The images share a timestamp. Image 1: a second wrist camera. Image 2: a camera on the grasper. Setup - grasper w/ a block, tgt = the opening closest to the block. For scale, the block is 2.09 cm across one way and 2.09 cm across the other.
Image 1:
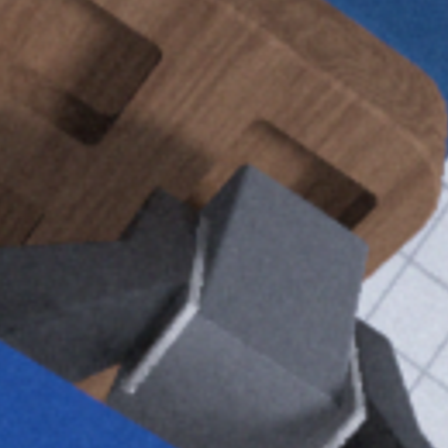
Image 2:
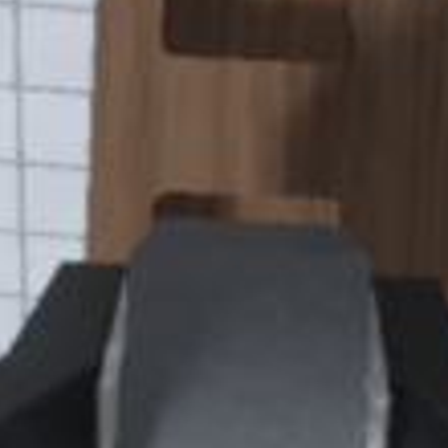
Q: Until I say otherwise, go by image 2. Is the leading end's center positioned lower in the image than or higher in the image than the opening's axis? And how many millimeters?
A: lower, 1.4 mm

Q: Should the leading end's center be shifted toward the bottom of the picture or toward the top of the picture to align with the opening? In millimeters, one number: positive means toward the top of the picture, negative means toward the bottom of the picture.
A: 1.4

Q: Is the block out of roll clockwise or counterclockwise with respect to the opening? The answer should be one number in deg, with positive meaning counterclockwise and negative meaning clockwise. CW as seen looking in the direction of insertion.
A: 0.0

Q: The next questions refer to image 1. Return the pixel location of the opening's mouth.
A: (278,203)

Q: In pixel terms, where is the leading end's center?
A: (265,248)

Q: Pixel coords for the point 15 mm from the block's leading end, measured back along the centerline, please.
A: (243,323)

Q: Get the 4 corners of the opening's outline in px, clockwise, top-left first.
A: (258,114), (383,199), (296,284), (178,207)

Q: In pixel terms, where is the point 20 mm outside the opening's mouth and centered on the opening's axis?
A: (251,294)

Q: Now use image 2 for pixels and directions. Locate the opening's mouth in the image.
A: (245,290)

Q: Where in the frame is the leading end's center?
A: (247,319)

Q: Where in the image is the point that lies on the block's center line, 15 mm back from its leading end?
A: (246,345)

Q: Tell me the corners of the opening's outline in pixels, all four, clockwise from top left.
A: (153,190), (346,199), (336,391), (145,381)

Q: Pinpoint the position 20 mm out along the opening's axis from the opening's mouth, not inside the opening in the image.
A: (244,318)

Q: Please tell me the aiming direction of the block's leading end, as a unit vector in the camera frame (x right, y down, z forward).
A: [0.01, -0.02, 1.00]

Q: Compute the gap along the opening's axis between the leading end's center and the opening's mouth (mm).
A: 12.0 mm

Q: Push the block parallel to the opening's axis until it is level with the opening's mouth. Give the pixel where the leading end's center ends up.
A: (248,302)

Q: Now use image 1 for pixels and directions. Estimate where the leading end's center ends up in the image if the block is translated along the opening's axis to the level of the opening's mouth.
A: (281,197)

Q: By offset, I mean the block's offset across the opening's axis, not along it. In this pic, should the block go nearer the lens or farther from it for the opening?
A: Farther

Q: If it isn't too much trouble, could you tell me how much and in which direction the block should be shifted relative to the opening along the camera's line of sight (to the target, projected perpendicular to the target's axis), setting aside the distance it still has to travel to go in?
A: 1.4 mm away from the camera
